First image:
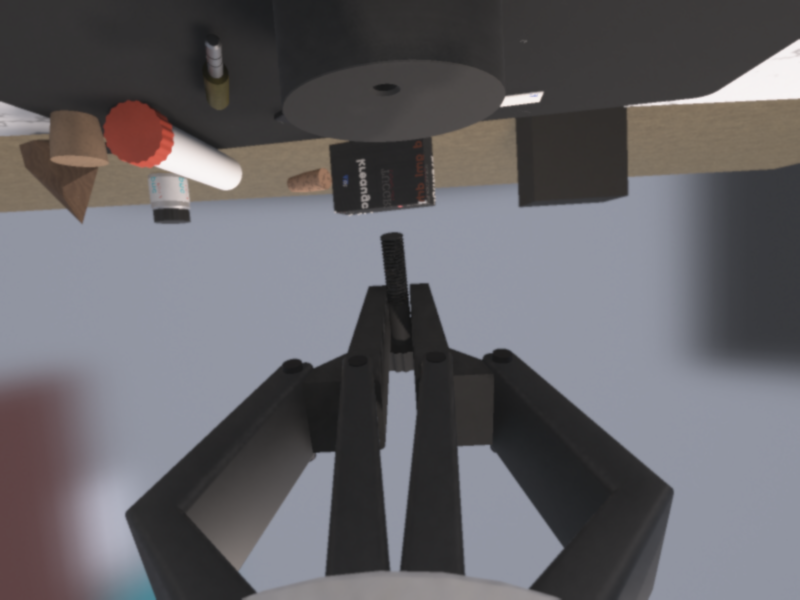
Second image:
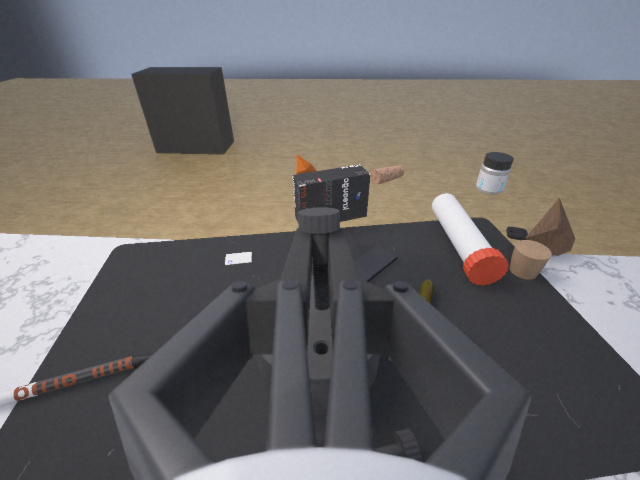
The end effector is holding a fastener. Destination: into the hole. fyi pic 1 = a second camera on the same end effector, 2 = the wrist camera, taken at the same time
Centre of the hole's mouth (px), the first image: (384, 90)
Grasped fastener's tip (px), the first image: (391, 235)
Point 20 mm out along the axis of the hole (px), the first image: (388, 148)
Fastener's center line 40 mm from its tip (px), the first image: (402, 338)
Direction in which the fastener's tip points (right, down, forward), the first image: [-0.09, -0.90, -0.42]
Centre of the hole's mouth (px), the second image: (321, 347)
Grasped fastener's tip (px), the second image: (322, 307)
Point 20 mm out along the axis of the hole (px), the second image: (321, 326)
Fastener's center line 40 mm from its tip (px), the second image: (319, 229)
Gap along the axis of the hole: 51.7 mm
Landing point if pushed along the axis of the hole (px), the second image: (322, 367)
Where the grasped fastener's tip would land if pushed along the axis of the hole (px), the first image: (380, 73)

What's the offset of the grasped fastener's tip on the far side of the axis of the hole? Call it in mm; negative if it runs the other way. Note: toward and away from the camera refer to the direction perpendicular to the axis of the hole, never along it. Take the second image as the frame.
-13.6

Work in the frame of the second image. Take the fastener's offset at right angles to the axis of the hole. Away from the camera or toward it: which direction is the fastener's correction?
Away from the camera.

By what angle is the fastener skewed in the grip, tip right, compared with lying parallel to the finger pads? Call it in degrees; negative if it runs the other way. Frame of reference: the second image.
2

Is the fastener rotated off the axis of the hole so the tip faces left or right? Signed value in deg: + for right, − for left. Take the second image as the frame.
1

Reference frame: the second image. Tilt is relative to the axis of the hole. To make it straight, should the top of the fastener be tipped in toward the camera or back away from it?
It should be tipped 20 degrees in toward the camera.

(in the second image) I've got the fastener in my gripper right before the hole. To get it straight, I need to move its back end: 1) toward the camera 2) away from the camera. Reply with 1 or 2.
1

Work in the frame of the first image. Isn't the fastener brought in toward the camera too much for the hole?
Yes

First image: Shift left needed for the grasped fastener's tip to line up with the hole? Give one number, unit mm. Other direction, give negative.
-1.0
